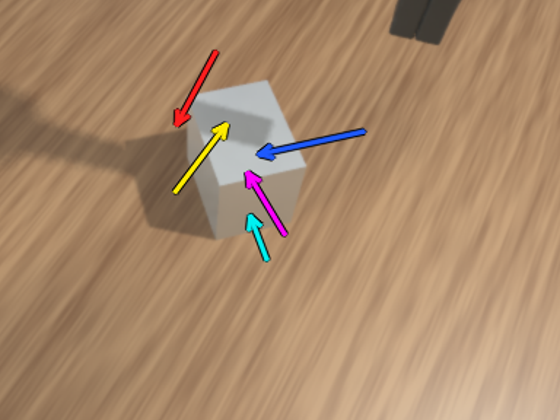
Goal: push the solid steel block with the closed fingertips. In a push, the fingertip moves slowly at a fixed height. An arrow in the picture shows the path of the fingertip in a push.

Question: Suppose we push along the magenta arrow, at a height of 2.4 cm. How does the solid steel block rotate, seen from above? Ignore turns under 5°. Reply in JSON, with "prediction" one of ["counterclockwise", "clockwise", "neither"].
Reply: {"prediction": "neither"}
